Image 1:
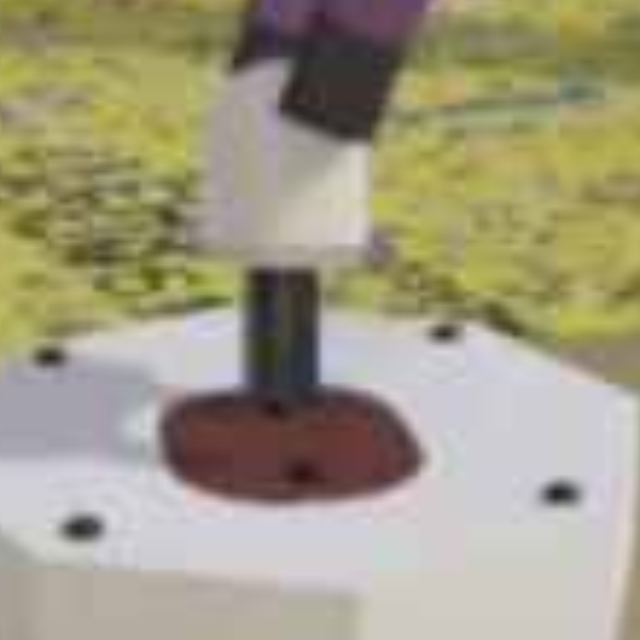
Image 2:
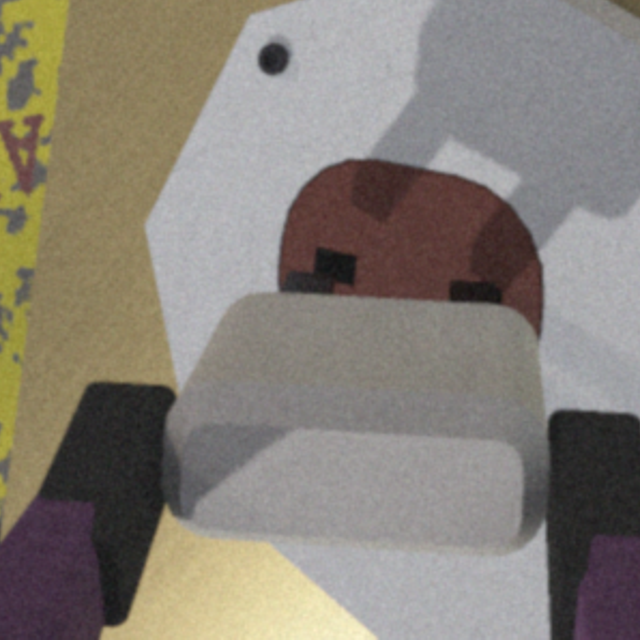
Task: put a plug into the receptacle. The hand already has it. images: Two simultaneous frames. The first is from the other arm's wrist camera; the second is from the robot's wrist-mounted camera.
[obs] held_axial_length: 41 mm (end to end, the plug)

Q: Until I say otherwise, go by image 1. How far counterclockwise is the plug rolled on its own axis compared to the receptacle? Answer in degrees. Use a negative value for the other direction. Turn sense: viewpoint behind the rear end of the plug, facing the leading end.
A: +3
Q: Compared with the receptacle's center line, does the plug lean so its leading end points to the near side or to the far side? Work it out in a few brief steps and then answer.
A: If it were straight, the plug would be seen about 69° from end-on
It's seen about 86° from end-on
Its rear end leans 86 - 69 = 17° to the far side, so its leading end points to the near side
So: near side
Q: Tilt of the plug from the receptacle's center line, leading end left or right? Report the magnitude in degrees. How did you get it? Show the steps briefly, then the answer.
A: Leading end at (279, 398)
30 mm back along its center line: (280, 161)
If it were straight, that would be at (278, 169)
The difference has a component of 1.5 px right
At about 8.04 px/mm, that's 1.5 / 8.04 = 0.2 mm
Its rear end leans asin(0.2 / 30) = 0° that way
So: 0 degrees
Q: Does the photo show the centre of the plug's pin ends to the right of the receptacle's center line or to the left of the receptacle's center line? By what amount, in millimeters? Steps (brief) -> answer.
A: Leading end at (279, 398), receptacle at (287, 439)
Gap along the axis ≈ 5.7 mm
Pushed straight in, it lands at (279, 439)
Its miss has a component of 8.4 px left
Scale that way ≈ 7.85 px/mm
Offset = 8.4 / 7.85 = 1.1 mm
So: left, 1.1 mm
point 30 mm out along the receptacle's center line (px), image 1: (287, 213)
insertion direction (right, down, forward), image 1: [0.02, 0.96, 0.27]
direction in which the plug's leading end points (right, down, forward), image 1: [0.00, 1.00, -0.03]
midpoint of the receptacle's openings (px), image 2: (404, 283)
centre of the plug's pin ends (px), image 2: (392, 289)
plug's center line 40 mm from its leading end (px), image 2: (352, 477)
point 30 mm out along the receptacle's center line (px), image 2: (308, 373)
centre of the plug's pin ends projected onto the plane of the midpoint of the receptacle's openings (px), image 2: (407, 275)
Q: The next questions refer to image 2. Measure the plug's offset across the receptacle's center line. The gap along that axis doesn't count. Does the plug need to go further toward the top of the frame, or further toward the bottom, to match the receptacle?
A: Further toward the bottom
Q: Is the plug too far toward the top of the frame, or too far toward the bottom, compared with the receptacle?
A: Too far toward the top
